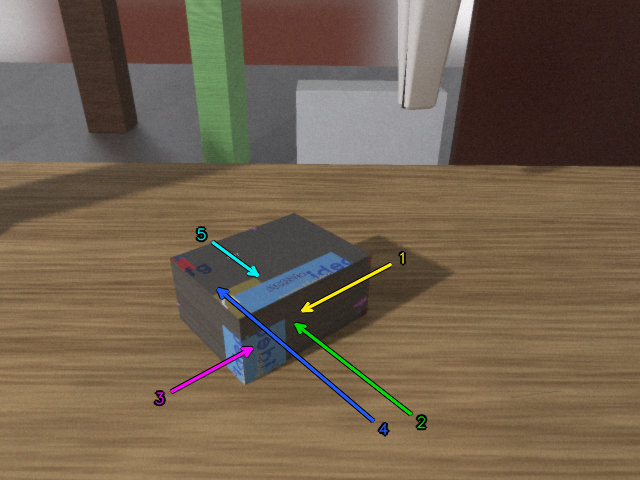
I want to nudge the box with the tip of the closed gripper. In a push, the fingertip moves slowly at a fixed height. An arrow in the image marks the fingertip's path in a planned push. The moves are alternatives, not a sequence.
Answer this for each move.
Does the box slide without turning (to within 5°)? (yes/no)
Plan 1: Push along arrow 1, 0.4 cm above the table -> no
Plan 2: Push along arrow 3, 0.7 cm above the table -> no
